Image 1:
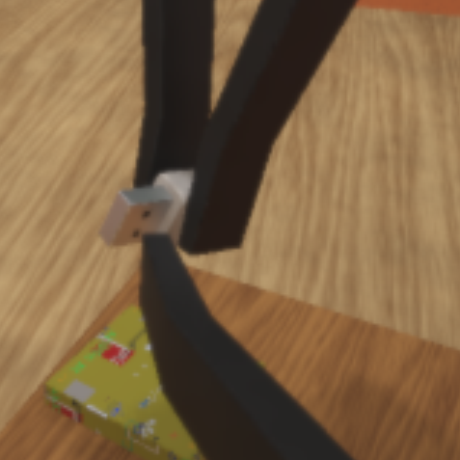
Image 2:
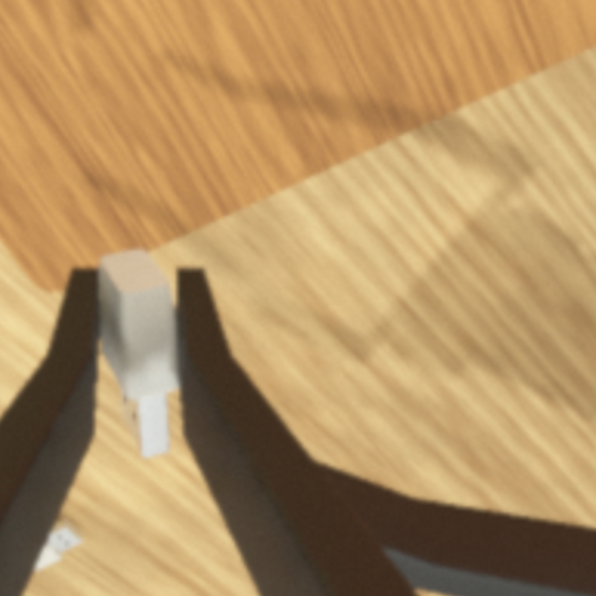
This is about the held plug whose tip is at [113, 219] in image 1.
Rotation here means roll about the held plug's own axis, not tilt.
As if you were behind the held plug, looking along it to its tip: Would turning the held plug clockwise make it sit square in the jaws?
Yes
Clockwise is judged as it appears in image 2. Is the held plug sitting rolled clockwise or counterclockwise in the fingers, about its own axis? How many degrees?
Counterclockwise, 17.2 degrees
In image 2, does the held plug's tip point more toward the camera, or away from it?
Away
